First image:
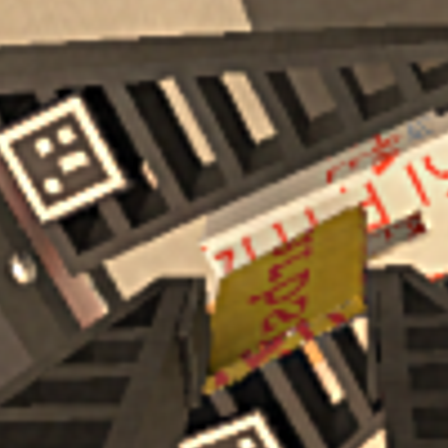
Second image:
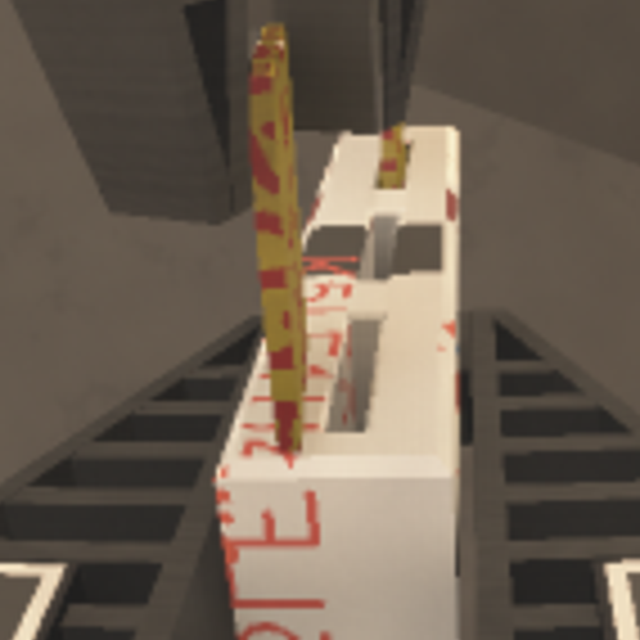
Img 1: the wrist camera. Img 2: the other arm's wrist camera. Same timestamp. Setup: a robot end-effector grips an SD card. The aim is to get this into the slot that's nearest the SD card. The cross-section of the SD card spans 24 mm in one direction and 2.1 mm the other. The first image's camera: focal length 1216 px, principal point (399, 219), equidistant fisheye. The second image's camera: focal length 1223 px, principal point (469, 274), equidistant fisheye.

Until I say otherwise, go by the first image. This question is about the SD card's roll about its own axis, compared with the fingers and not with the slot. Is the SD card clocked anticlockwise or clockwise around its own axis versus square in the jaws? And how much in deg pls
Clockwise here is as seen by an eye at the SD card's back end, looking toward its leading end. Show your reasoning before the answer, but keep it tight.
Across its leading end, its midline runs from (224, 282) to (363, 206)
Square in the fingers, that would run from (211, 248) to (374, 240)
So it's rolled about 27° anticlockwise
So: anticlockwise, 27 degrees
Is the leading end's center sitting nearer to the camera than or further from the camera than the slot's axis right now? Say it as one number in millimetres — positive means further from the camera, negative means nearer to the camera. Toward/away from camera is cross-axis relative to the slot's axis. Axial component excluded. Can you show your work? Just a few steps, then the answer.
The first image: leading end at (292, 244), slot at (344, 256)
The second image: leading end at (294, 391), slot at (355, 366)
Let g be the gap along the axis, d the offset away from the first image's camera, and s the offset to the right in the first image
s ≈ -7.8 mm
In the first image it looks -1.6 mm out along the axis: 0.4 g + 0.91 d + 0.05 s = -1.6
In the second image it looks -1.9 mm out along the axis: 0.91 g - 0.25 d + 0.35 s = -1.9
Solving: g = 0.5 mm, d = -1.5 mm
So: -1.5
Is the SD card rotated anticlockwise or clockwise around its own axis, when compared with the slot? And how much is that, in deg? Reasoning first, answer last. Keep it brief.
Across its leading end, its midline runs from (224, 282) to (363, 206)
Matched to the slot, that would run from (220, 276) to (366, 212)
So it's rolled about 5° anticlockwise
So: anticlockwise, 5 degrees
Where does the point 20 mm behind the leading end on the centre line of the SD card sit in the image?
(285, 304)
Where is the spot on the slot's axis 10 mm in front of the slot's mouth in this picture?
(344, 285)
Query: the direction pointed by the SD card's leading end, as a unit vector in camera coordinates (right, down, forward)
[-0.04, -0.37, 0.93]
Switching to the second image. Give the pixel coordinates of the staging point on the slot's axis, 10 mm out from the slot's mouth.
(349, 269)
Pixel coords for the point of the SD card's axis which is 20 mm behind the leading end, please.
(276, 183)
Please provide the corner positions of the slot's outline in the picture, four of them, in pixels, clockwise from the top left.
(348, 315), (382, 314), (364, 428), (323, 429)
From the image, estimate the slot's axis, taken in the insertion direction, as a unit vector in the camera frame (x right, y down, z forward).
[0.02, 0.93, 0.36]
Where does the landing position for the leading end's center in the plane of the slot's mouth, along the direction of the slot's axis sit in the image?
(294, 395)
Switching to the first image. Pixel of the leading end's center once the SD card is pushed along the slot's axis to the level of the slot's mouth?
(292, 243)
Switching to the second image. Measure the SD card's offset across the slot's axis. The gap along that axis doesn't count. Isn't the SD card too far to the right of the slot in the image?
No
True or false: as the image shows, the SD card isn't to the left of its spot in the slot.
False
